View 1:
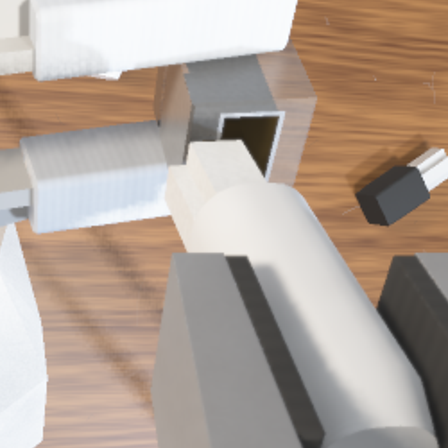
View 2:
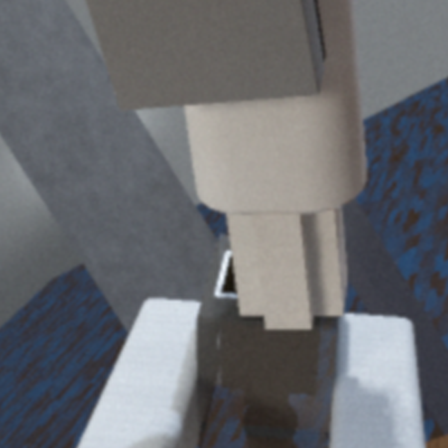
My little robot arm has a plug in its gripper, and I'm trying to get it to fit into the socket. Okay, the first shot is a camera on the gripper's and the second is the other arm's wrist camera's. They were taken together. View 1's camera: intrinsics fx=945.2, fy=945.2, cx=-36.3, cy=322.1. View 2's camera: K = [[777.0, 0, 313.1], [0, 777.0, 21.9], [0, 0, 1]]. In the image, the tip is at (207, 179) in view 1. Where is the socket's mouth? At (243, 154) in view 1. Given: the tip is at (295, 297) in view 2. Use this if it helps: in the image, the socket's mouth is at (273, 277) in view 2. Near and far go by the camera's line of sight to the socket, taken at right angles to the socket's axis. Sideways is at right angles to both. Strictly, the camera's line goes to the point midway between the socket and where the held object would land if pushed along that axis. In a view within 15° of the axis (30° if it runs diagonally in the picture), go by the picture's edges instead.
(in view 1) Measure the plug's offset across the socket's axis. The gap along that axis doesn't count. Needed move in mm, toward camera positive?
1.2 mm
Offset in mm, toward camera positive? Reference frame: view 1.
-1.2 mm
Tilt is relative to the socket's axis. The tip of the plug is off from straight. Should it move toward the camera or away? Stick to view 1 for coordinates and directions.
toward
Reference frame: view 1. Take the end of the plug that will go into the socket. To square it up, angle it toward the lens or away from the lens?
Toward the lens
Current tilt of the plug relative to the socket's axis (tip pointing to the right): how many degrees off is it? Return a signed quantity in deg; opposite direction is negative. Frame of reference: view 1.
-6.6
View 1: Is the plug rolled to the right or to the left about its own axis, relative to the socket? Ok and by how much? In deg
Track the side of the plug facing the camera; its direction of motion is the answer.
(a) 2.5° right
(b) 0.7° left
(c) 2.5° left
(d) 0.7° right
a
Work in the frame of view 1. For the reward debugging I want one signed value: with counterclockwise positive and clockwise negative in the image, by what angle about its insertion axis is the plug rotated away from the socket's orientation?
-2.5°
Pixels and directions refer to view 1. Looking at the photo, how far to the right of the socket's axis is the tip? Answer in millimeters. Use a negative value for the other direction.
-5.2
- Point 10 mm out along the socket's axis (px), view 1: (260, 205)
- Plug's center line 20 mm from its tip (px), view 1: (255, 271)
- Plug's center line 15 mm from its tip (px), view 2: (283, 182)
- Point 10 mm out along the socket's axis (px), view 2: (275, 208)
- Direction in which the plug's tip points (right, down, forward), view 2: [0.08, 0.95, 0.31]
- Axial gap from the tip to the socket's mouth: 1.1 mm
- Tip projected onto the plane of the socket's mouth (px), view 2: (295, 305)
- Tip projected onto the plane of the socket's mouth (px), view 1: (206, 174)
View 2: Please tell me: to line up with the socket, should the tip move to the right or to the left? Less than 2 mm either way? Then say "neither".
Left
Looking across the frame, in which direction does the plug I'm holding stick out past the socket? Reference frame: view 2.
To the right.
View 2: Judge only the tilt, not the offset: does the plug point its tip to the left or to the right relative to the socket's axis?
Right
